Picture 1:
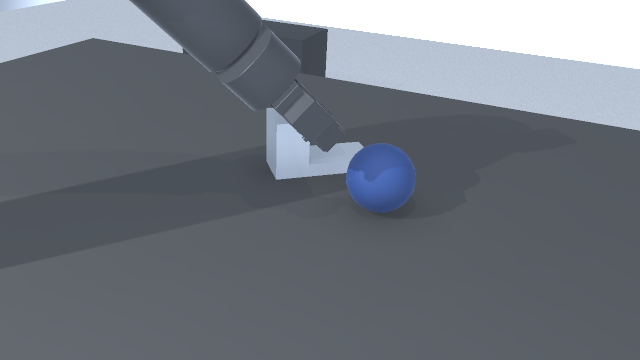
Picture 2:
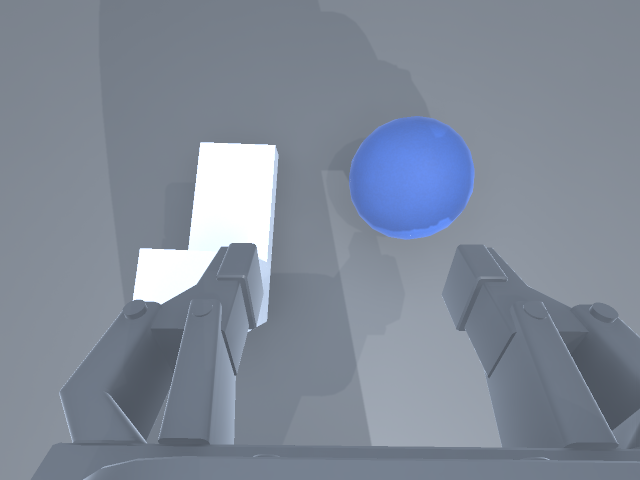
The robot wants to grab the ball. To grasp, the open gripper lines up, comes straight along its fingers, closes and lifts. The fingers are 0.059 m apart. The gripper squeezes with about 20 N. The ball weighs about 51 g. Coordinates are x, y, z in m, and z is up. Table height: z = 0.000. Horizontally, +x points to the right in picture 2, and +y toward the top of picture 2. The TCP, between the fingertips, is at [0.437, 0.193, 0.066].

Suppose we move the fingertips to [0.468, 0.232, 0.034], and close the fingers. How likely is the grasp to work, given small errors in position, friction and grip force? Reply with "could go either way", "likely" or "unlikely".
likely
